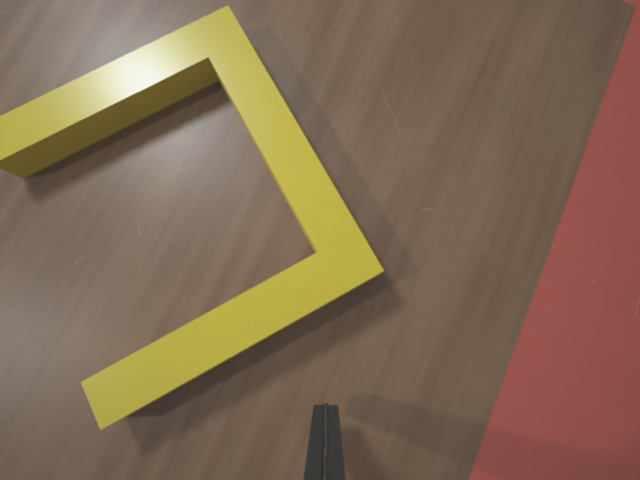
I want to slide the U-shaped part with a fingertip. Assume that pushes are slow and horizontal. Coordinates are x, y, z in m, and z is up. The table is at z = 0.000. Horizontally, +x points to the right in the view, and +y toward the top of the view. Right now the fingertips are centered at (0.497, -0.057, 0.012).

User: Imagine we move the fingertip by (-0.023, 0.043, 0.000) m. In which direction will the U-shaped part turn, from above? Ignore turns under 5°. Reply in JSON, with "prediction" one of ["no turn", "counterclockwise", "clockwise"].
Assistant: {"prediction": "no turn"}

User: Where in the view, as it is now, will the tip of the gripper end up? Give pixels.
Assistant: (263, 291)
